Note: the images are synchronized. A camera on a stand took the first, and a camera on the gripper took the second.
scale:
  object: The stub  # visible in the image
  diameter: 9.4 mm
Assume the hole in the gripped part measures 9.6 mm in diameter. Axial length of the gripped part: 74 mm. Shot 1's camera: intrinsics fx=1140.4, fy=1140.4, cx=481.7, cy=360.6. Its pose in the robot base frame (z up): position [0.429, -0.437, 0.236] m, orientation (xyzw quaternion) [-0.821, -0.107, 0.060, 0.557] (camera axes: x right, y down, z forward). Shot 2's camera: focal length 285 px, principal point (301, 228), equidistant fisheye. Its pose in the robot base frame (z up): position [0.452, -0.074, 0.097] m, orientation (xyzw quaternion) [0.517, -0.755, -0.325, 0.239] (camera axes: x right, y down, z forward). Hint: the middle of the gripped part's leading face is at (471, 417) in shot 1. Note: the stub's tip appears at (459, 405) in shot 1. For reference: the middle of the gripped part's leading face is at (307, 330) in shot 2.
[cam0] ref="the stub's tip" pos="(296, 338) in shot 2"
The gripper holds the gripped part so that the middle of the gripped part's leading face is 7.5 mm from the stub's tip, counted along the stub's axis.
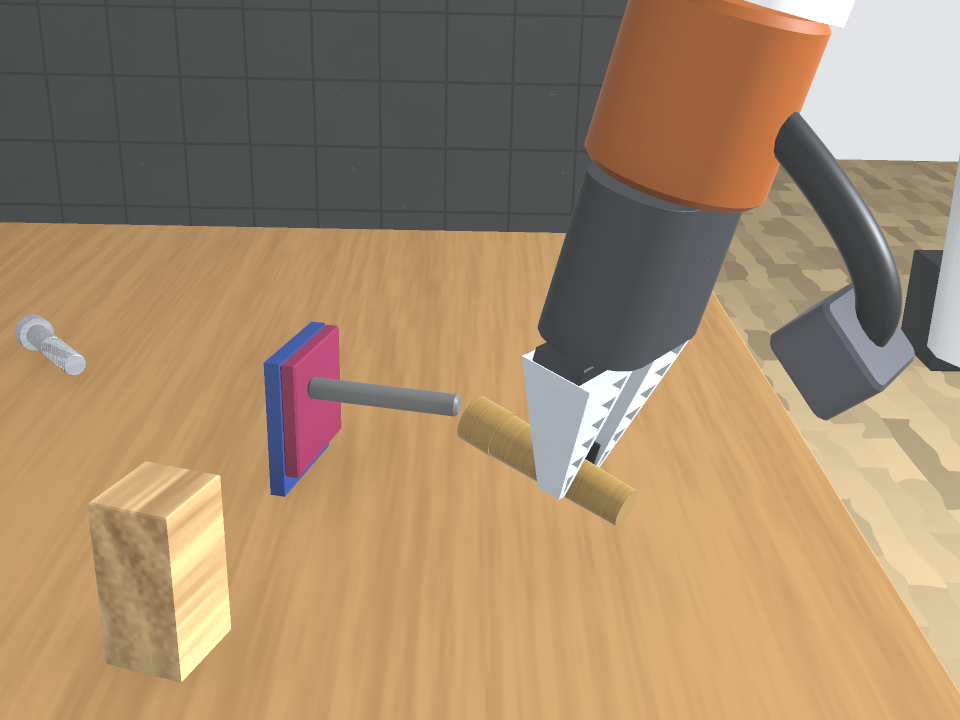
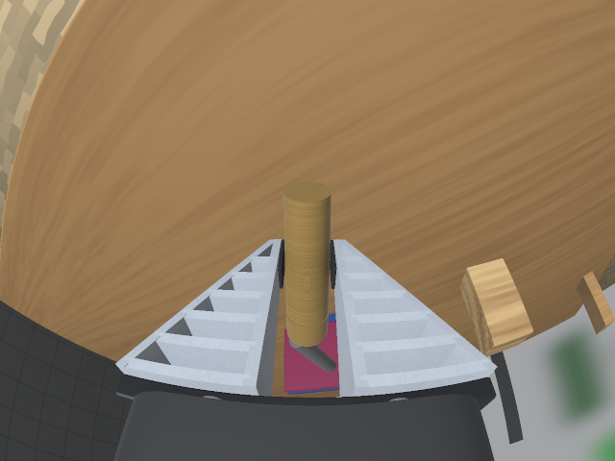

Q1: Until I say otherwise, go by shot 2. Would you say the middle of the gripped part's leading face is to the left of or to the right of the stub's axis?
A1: Right
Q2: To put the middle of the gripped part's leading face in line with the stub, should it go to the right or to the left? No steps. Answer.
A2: Left
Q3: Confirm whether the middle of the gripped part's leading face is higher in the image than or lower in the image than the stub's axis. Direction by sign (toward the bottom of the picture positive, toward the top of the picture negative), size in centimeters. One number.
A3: -0.07
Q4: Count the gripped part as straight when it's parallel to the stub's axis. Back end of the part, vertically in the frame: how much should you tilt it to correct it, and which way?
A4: 15°, down
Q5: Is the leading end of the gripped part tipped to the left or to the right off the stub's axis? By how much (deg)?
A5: Left, 19°
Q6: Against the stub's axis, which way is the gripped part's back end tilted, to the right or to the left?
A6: Right
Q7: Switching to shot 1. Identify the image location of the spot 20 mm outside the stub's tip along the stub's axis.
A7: (506, 411)
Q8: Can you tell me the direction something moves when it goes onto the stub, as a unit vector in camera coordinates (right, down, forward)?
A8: [-0.97, -0.11, 0.22]
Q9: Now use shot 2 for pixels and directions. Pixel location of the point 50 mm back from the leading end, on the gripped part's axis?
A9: (307, 249)
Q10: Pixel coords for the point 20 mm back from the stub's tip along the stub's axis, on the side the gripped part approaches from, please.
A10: (280, 324)
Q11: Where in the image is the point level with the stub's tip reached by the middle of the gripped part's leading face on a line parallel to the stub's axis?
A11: (312, 335)
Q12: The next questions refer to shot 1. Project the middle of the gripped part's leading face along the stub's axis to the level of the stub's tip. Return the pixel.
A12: (453, 415)
